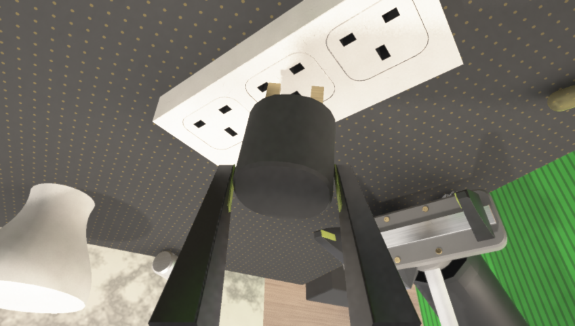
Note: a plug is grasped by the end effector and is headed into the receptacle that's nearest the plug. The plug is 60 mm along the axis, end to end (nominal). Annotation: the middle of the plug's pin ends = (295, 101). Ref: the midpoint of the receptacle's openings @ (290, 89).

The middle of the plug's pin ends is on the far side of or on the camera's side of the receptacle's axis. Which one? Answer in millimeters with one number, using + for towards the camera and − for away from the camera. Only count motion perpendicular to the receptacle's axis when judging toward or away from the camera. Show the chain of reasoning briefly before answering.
Tip at (295, 101), receptacle at (290, 89)
Gap along the axis ≈ 13.2 mm
Pushed straight in, it lands at (295, 84)
Its miss has a component of 4.6 px towards the camera
Scale that way ≈ 1.37 px/mm
Offset = 4.6 / 1.37 = 3.4 mm
=> 3.4
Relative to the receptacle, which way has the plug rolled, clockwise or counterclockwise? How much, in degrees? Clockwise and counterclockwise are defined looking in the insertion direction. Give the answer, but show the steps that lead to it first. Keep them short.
Across its tip, its midline runs from (269, 99) to (322, 103)
Matched to the receptacle, that would run from (274, 110) to (318, 90)
So it's rolled about 36° clockwise
=> Clockwise, 36°
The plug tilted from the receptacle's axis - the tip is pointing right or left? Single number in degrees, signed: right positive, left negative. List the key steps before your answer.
Tip at (295, 101)
50 mm back along its center line: (284, 176)
If it were straight, that would be at (297, 179)
The difference has a component of 12.4 px left
At about 2.24 px/mm, that's 12.4 / 2.24 = 5.5 mm
Its back end leans asin(5.5 / 50) = 6° that way, so its tip points right
=> 6
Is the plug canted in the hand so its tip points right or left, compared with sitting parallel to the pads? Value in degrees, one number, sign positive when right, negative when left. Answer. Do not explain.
7
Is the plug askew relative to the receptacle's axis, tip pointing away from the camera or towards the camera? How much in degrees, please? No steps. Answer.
Away, 2°
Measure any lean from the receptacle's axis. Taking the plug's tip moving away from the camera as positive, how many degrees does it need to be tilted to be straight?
-2°
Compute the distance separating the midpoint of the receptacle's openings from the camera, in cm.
20.2 cm
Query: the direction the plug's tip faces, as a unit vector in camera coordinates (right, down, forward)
[0.12, -0.78, 0.61]
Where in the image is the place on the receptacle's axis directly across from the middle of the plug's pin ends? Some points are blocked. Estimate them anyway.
(290, 105)
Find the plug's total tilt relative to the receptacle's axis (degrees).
7°
